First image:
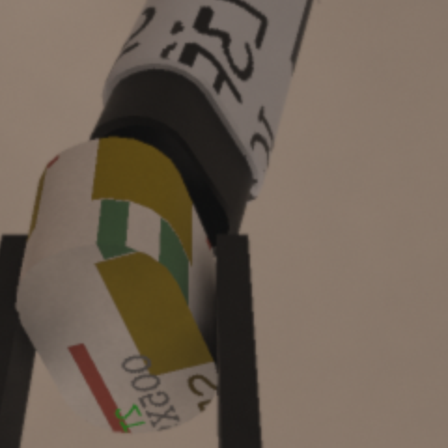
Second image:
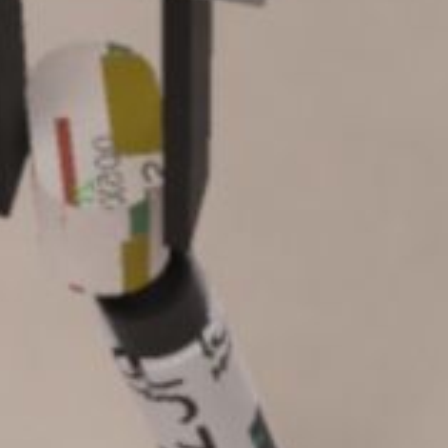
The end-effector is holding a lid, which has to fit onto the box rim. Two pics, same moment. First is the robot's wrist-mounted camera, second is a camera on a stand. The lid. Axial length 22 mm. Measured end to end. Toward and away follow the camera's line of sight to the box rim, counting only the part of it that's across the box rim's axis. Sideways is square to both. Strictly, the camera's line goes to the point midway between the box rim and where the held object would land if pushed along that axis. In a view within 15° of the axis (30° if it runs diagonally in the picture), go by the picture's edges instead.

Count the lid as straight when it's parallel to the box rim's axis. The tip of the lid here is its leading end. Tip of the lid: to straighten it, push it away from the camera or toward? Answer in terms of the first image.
Toward
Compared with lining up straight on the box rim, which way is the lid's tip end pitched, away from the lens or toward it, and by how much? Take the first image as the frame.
Away from the lens, 9°
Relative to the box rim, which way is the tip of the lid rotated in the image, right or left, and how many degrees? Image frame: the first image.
Left, 11 degrees
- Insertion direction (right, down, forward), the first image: [0.23, -0.53, 0.81]
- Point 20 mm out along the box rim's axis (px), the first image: [124, 292]
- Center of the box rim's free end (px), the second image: [130, 248]
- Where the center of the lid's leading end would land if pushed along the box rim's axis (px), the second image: [115, 245]
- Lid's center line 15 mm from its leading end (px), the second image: [98, 151]
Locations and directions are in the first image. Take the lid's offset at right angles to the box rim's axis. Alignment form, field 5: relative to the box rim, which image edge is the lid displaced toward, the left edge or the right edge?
Left edge
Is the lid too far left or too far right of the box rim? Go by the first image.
left
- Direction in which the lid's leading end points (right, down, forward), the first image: [0.00, -0.48, 0.88]
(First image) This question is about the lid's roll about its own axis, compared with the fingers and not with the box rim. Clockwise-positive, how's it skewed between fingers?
-19°
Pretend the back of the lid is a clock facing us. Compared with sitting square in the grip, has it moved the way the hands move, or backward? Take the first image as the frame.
It has moved backward, 19°.
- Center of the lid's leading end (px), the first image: [128, 229]
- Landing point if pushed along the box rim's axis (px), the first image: [145, 185]
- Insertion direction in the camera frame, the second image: [0.19, 0.44, 0.88]
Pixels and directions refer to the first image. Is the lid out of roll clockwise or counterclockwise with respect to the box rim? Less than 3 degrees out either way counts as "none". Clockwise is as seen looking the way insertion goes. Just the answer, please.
Clockwise
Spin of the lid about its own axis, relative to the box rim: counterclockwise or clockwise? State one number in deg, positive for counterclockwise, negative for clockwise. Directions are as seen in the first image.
-11
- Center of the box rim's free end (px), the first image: [163, 190]
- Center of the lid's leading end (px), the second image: [100, 212]
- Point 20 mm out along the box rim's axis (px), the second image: [97, 174]
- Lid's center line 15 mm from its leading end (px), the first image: [122, 306]
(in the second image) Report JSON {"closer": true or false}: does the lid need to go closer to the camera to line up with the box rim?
{"closer": true}
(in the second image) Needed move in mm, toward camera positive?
1.8 mm
